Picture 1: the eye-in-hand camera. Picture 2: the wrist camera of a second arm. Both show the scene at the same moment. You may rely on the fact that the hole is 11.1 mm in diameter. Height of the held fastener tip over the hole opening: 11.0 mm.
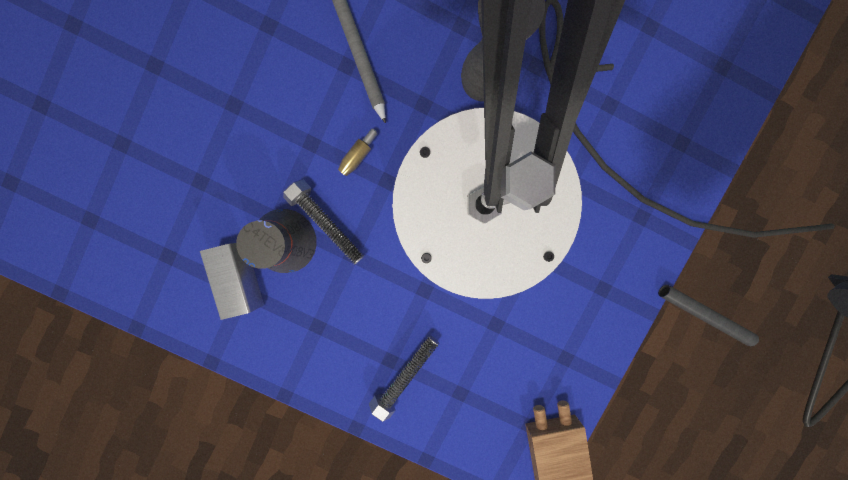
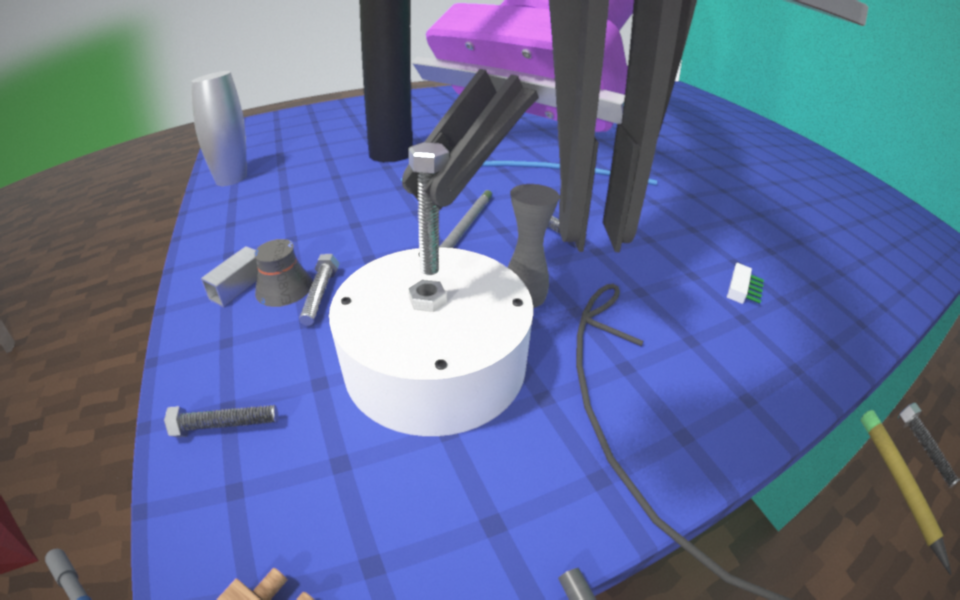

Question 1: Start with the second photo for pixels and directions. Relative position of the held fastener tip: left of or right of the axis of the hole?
Right
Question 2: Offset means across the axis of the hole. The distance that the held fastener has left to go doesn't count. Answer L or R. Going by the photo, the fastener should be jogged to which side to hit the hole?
L
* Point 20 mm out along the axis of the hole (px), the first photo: (492,202)
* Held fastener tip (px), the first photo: (490,198)
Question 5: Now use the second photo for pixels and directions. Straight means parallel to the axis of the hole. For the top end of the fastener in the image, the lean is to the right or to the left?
right
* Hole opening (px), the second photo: (426,289)
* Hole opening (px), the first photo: (485,204)
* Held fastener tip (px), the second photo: (429,270)
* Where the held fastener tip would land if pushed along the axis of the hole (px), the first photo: (486,200)
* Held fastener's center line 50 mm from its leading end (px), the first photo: (518,185)
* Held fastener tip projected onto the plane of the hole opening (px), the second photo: (430,288)
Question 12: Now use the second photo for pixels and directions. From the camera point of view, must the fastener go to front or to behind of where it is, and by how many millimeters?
To front, 1 mm
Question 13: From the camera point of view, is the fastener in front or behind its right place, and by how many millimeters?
Behind, 1 mm
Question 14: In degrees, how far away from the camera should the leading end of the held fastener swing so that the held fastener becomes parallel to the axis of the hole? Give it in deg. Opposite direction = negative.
1
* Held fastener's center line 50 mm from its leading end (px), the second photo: (428,178)
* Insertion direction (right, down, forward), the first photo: [-0.02, -0.08, 1.00]
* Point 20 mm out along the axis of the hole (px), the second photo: (425,257)
